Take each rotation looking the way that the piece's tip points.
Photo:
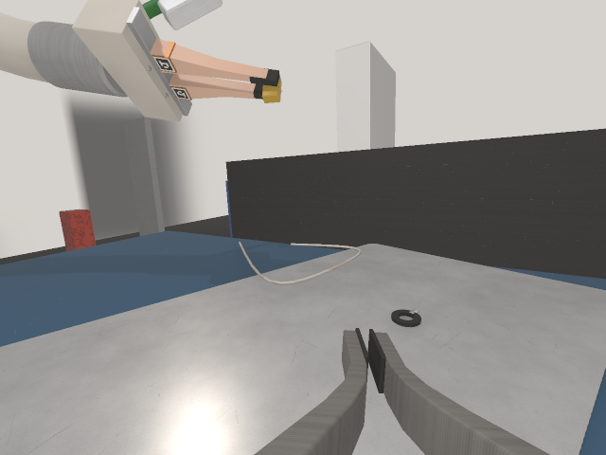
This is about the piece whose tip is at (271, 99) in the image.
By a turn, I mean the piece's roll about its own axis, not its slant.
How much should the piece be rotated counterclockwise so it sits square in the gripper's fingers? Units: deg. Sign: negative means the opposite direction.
7
